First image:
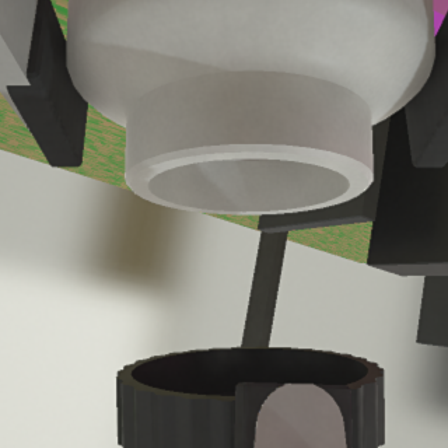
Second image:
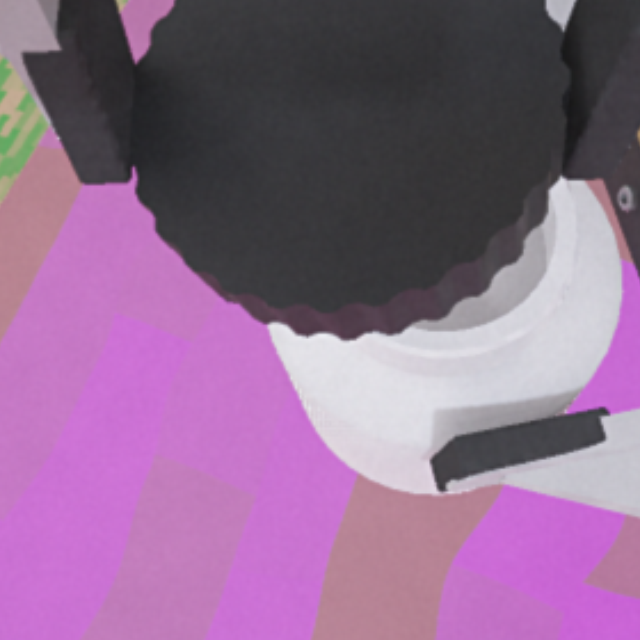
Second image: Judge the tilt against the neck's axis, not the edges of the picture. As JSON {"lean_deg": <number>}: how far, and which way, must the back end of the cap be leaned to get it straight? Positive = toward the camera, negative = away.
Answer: {"lean_deg": -3}

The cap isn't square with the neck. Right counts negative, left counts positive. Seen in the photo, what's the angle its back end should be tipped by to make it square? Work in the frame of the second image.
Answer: -7°

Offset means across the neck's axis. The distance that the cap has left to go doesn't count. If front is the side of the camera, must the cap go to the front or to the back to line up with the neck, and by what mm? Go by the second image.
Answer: To the back, 3 mm.

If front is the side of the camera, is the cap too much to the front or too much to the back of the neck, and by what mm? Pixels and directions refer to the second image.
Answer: Too much to the front, 3 mm.

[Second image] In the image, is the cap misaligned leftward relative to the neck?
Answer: Yes
